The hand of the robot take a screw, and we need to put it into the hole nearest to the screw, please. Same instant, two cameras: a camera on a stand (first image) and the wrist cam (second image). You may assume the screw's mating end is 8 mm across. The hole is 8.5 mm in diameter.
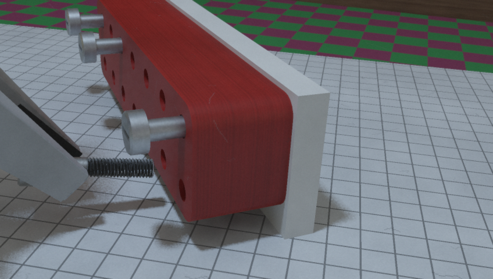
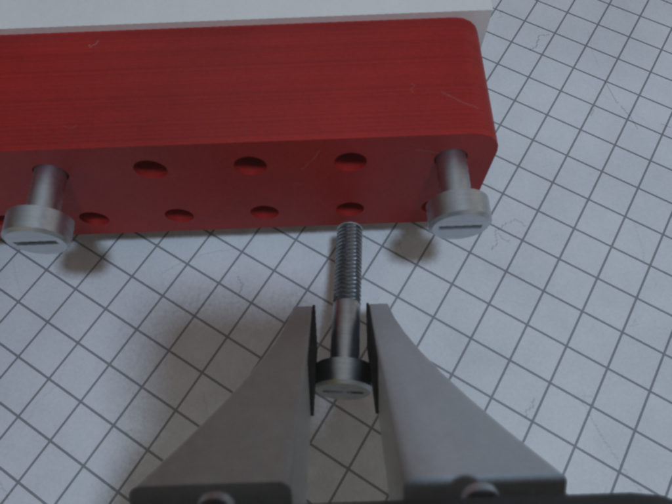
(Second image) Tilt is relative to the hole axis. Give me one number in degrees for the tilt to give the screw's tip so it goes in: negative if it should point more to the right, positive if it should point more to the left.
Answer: +4°
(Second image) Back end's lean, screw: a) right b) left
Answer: b
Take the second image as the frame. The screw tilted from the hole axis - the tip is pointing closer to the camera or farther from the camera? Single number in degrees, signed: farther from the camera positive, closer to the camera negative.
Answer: 9
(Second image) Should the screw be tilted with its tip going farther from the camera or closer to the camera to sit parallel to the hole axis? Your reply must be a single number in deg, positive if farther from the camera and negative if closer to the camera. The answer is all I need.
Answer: -9
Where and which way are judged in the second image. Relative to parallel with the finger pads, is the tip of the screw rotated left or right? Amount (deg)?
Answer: 4° right
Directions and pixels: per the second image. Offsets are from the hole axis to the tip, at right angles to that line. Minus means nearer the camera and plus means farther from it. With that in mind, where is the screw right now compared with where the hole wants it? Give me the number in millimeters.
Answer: +3.6 mm
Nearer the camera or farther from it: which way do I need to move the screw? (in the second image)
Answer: Nearer the camera.
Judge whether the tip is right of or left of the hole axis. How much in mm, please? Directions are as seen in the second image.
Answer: 0.3 mm left
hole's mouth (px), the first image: (163, 159)
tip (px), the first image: (152, 168)
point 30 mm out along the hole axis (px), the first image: (87, 170)
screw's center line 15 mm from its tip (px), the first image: (115, 167)
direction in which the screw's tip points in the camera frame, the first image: [0.93, 0.04, 0.37]
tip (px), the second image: (349, 228)
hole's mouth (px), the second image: (350, 209)
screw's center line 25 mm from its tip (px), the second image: (346, 301)
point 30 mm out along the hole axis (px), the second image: (354, 304)
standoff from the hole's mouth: 4.6 mm
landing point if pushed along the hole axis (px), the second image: (349, 214)
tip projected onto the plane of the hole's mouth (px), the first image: (163, 166)
